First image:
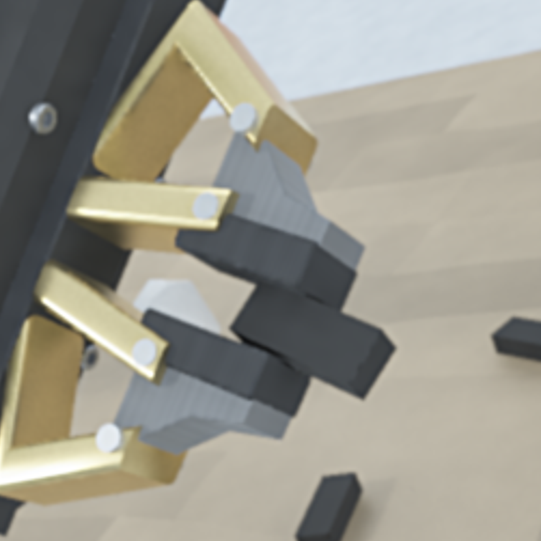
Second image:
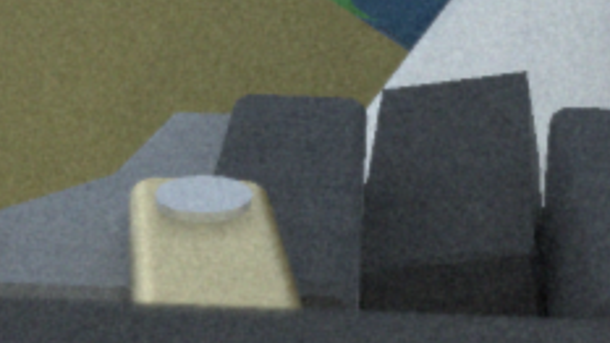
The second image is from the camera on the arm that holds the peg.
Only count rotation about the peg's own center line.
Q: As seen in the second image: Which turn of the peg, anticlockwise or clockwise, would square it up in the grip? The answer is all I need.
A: clockwise
